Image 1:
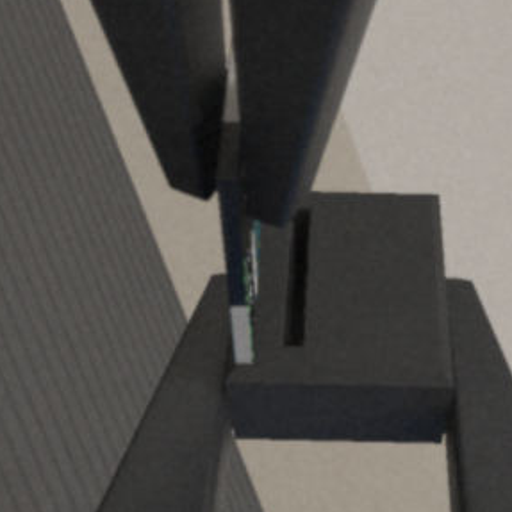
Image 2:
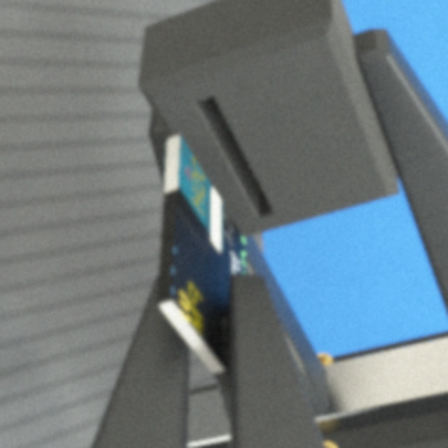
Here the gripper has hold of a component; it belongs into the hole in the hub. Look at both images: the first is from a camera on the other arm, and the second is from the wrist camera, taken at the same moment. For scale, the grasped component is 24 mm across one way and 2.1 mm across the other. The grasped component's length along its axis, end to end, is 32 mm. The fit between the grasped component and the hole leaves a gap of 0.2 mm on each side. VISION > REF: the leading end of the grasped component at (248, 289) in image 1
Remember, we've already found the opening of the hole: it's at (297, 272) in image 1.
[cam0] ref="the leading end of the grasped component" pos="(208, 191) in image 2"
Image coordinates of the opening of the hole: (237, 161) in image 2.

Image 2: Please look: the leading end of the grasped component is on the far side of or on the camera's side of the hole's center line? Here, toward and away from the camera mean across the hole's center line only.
Far side

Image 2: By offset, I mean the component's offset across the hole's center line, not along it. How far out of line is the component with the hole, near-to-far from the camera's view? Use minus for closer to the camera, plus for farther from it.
+5.8 mm

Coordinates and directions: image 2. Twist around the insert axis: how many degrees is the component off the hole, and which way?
2°, counterclockwise

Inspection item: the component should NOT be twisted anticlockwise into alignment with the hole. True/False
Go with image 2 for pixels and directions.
True

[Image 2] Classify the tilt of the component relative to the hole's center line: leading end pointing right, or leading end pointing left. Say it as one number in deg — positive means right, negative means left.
-1

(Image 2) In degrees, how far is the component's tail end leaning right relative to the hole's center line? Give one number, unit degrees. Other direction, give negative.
1

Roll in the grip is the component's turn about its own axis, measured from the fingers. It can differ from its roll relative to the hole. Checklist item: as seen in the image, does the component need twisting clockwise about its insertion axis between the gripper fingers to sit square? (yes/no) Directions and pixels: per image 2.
Yes

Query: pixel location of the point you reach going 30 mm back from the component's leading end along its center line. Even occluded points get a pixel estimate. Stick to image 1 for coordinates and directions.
(235, 112)

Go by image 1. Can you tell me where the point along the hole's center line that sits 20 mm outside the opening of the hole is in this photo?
(292, 164)

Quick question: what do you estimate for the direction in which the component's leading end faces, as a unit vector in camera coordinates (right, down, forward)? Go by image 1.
[-0.04, 0.63, 0.78]

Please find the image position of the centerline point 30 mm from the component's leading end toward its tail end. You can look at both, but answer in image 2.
(206, 344)

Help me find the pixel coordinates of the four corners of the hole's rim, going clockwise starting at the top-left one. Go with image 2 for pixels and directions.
(196, 103), (212, 97), (273, 213), (258, 218)

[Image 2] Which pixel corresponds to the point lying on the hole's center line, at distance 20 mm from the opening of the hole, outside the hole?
(235, 258)

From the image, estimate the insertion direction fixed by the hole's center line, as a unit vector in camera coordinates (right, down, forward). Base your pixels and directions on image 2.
[0.04, -0.76, 0.65]

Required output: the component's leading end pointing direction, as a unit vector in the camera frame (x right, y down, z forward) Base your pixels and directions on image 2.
[0.02, -0.75, 0.66]

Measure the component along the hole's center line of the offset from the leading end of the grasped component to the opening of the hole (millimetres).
0.5 mm

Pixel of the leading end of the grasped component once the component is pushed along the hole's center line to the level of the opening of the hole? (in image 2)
(208, 189)

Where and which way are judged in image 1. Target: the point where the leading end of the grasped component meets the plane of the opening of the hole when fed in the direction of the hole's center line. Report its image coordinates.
(249, 291)
